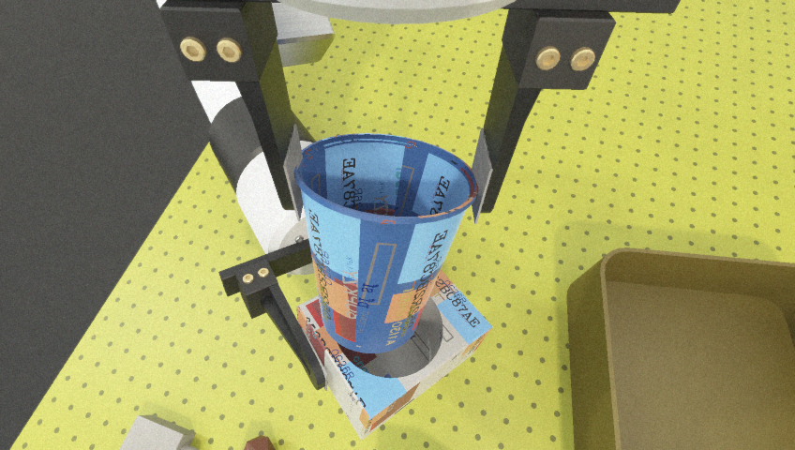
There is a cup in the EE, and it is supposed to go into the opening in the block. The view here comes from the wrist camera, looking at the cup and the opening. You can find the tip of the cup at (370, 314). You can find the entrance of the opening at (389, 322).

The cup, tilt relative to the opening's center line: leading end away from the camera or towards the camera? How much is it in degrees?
14° towards
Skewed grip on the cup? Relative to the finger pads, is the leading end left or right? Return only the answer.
left
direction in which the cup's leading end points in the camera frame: [-0.12, 0.83, 0.55]
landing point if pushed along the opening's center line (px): (369, 320)
